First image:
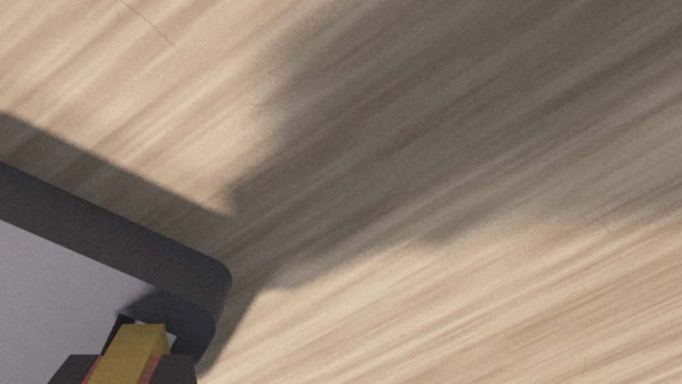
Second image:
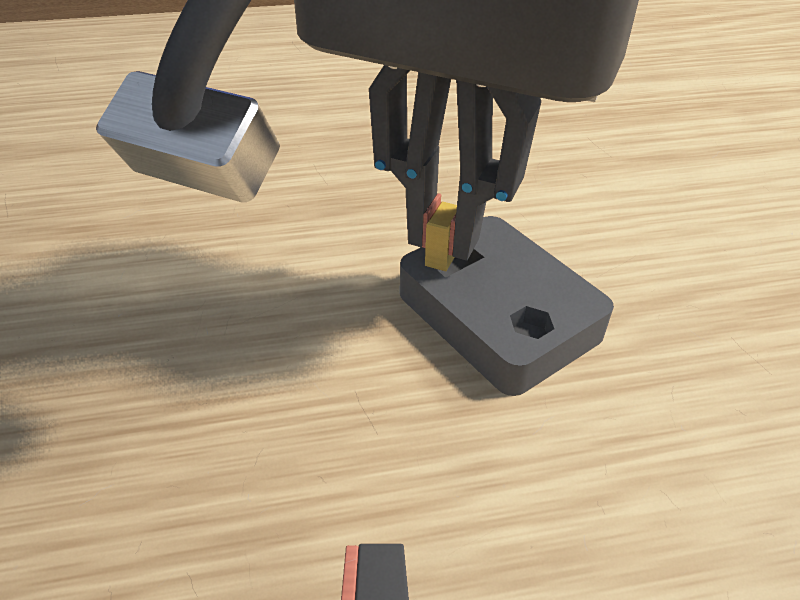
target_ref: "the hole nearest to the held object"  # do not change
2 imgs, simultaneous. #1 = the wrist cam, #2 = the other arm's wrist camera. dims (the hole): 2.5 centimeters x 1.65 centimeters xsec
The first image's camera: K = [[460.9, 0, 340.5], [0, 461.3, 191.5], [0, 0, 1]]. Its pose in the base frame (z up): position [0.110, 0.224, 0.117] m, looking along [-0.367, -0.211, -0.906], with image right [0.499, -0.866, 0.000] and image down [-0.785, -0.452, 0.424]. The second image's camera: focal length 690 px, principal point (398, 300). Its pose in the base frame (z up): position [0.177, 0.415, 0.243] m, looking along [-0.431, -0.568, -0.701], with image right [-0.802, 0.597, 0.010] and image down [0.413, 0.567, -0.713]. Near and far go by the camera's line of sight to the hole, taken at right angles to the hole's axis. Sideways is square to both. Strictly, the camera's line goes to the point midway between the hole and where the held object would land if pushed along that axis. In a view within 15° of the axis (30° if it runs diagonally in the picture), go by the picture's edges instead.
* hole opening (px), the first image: (133, 355)
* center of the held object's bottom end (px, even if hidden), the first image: (151, 349)
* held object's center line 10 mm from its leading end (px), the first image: (137, 379)
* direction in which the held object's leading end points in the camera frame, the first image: [-0.02, -0.43, 0.90]
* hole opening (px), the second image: (454, 258)
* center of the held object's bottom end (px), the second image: (442, 257)
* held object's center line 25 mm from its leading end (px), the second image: (445, 216)
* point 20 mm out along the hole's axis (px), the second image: (457, 226)
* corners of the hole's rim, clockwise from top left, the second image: (424, 259), (463, 240), (484, 257), (445, 277)
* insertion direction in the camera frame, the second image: [-0.01, 0.71, 0.70]
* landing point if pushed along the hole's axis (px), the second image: (442, 258)
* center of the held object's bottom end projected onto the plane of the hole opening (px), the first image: (151, 348)
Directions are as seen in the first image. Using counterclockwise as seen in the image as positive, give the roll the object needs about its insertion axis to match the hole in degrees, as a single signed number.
-30
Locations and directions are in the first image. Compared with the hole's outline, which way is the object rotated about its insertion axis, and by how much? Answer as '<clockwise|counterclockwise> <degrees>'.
counterclockwise 30
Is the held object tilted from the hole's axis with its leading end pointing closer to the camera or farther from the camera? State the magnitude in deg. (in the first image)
0°
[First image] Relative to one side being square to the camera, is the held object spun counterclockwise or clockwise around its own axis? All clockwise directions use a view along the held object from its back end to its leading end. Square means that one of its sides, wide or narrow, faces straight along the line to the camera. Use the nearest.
counterclockwise
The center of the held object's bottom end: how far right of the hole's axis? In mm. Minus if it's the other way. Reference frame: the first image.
3.3
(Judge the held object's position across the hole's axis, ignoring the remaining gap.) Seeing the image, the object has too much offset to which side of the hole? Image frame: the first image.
The right
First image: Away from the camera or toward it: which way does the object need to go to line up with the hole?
away
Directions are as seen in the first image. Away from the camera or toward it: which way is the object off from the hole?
toward
